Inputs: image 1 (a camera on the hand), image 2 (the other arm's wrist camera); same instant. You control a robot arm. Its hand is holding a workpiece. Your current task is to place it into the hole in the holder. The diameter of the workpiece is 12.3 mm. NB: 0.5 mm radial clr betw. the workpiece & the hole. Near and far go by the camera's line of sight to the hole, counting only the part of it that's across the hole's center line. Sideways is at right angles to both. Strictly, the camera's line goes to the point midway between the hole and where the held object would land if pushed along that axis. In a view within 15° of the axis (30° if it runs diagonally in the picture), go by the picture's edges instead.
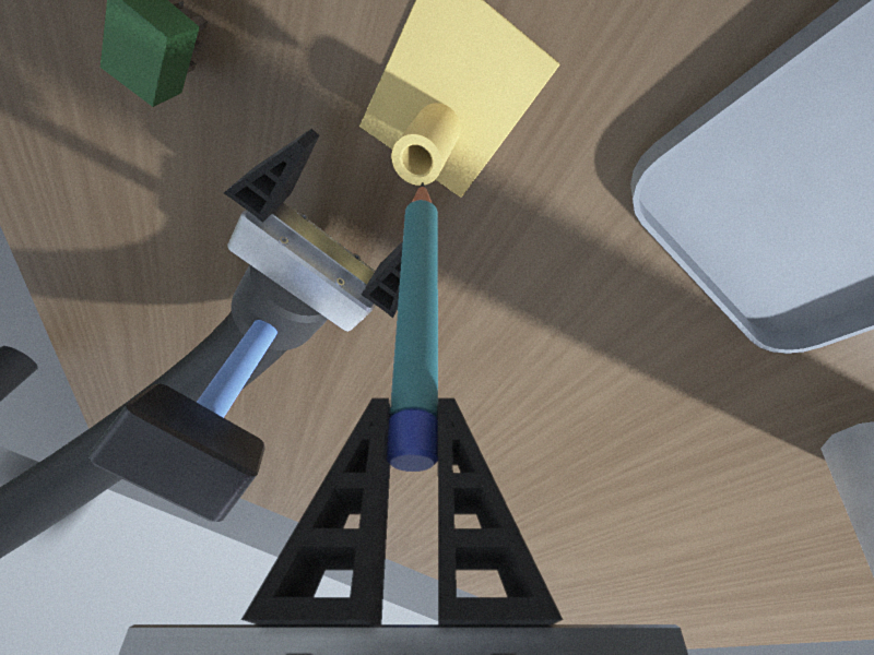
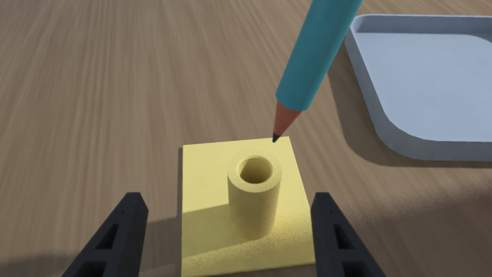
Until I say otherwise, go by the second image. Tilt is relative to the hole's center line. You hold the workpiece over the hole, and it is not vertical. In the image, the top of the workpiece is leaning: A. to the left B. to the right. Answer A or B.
B

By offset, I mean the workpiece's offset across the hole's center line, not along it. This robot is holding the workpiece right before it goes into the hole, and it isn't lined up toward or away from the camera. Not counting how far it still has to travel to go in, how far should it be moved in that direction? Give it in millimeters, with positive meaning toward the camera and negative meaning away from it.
+2.6 mm

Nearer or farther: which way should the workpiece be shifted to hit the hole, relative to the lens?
Nearer

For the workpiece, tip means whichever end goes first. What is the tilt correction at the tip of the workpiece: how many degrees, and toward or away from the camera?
5° away from the camera

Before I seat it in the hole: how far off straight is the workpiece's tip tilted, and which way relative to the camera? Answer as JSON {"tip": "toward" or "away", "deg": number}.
{"tip": "toward", "deg": 5}
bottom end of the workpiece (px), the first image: (422, 183)
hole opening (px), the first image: (416, 160)
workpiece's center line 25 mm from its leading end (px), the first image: (421, 221)
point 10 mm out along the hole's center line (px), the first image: (409, 171)
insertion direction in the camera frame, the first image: [0.24, -0.69, 0.69]
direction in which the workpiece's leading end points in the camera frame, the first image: [0.00, -0.77, 0.63]
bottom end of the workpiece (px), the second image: (273, 141)
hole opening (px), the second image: (254, 169)
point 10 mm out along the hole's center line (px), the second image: (255, 153)
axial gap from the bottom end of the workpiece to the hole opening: 14.4 mm
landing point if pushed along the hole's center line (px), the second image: (271, 165)
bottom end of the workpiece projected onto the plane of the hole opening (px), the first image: (431, 168)
